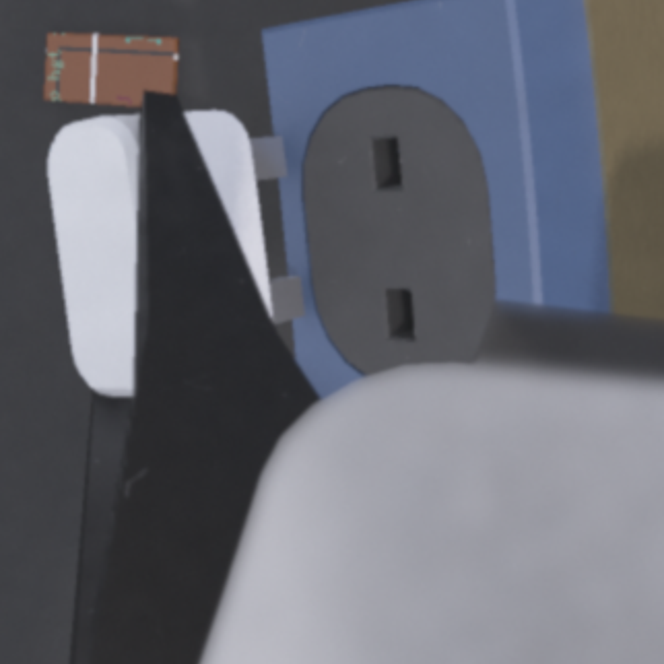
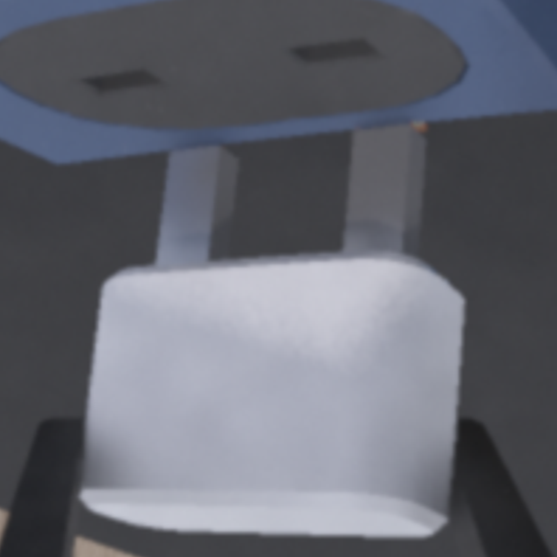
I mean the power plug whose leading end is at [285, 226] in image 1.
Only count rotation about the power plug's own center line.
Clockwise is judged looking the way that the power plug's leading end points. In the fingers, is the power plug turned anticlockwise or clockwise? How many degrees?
anticlockwise, 31°

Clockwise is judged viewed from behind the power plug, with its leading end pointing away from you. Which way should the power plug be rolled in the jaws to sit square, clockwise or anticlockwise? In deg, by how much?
clockwise, 31°

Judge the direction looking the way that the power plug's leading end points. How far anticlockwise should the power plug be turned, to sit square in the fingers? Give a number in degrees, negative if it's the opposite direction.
-31

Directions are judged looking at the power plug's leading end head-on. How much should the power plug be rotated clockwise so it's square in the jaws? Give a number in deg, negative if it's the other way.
-31
